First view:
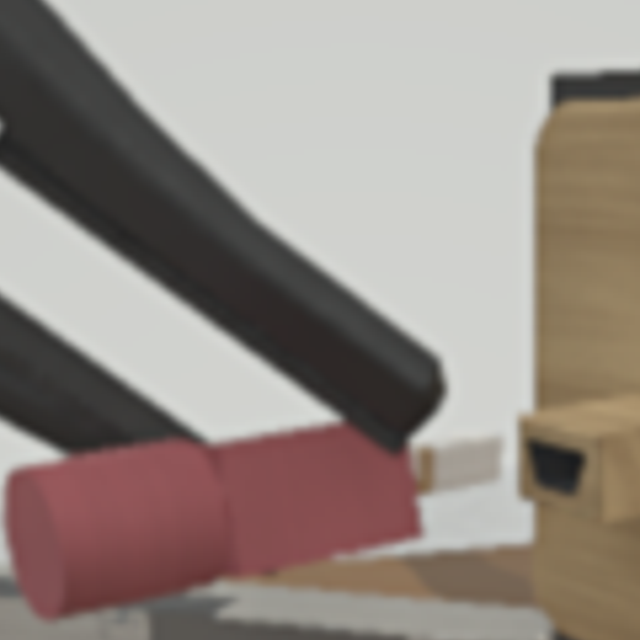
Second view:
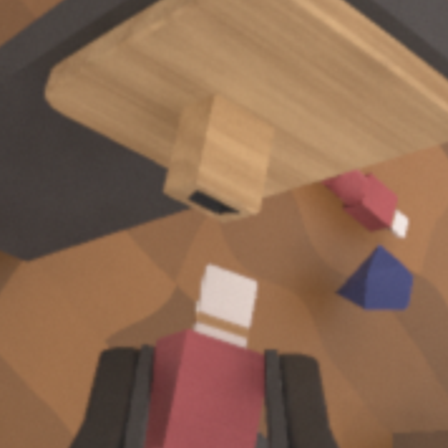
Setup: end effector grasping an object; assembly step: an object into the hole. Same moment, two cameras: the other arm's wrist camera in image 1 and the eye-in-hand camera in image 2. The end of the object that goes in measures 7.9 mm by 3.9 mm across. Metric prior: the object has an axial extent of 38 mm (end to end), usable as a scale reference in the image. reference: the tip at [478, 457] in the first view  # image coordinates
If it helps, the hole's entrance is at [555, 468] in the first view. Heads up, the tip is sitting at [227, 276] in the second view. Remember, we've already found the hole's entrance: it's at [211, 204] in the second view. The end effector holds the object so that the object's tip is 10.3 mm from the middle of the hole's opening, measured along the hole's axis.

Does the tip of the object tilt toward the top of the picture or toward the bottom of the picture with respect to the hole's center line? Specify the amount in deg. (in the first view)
0 deg
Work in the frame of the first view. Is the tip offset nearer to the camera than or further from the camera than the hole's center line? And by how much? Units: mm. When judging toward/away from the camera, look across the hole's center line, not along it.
nearer, 3.6 mm
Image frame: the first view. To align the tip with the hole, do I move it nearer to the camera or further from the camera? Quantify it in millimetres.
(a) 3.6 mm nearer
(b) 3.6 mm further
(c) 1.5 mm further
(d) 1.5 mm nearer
b
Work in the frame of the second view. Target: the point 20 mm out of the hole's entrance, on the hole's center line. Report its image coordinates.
[184, 339]
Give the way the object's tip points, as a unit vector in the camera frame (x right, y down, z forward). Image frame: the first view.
[0.85, -0.23, 0.48]
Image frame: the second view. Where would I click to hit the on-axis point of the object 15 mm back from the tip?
[206, 381]
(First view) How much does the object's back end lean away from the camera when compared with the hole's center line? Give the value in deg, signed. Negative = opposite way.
+1
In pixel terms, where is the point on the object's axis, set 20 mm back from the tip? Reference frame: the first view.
[263, 499]
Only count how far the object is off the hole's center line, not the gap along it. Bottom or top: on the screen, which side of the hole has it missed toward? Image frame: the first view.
top
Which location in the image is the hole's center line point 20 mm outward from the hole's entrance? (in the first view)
[360, 506]
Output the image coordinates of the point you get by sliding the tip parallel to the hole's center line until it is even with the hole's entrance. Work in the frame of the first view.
[577, 439]
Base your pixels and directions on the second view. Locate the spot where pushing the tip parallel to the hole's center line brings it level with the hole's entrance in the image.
[239, 207]
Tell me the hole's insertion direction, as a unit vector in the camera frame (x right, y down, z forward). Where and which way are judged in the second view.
[0.16, -0.91, 0.37]
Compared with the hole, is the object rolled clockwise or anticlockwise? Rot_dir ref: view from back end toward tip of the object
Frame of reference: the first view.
anticlockwise
